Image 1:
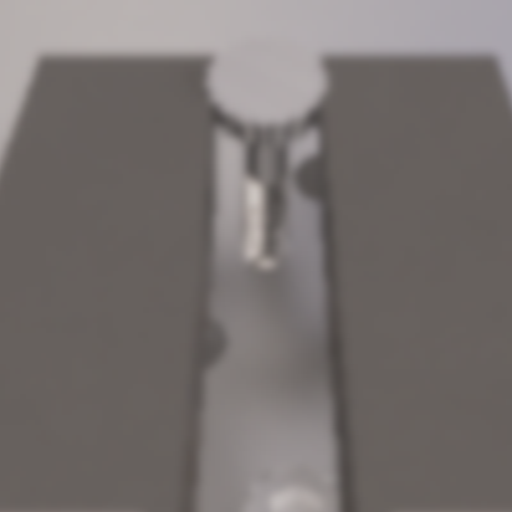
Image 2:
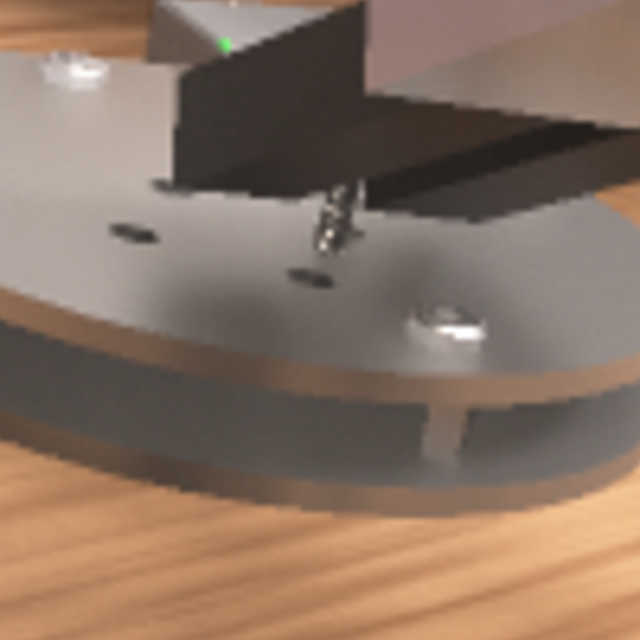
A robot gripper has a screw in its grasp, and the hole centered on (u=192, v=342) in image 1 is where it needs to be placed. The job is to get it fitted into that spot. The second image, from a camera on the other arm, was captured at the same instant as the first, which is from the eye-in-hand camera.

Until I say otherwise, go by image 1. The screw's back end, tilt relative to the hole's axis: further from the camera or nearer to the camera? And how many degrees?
2.2 deg further
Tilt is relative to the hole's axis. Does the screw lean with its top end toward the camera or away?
away
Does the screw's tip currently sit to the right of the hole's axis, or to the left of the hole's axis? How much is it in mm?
5.3 mm right
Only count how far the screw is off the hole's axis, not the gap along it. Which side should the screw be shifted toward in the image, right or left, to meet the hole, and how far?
Left, 5.3 mm
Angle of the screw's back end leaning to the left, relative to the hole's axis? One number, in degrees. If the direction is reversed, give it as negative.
-3.2
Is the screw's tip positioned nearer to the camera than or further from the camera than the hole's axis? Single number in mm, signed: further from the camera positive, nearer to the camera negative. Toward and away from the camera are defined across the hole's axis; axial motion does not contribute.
6.1
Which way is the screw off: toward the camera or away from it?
Away from the camera, 6.1 mm.
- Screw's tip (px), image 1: (266, 249)
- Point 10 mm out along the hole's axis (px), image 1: (179, 244)
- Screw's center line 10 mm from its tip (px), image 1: (266, 144)
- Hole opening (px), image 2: (310, 278)
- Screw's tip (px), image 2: (328, 249)
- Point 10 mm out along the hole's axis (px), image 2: (335, 162)
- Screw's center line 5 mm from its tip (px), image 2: (342, 193)
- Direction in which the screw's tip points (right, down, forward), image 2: [-0.22, 0.92, 0.32]
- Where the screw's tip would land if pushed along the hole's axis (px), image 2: (328, 252)
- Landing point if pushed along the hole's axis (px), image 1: (266, 251)
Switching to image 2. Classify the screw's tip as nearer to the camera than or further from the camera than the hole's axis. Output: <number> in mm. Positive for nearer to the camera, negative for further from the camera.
-8.0
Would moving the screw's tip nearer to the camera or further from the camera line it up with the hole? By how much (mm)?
8.0 mm nearer
